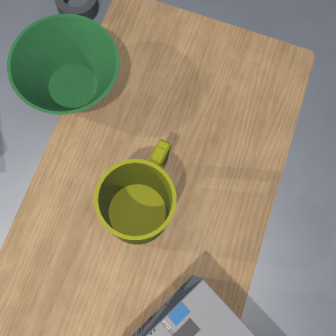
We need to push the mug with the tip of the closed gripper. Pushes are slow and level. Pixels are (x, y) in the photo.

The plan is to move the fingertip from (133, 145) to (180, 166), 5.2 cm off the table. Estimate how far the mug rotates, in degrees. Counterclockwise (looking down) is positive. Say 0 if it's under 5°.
-20
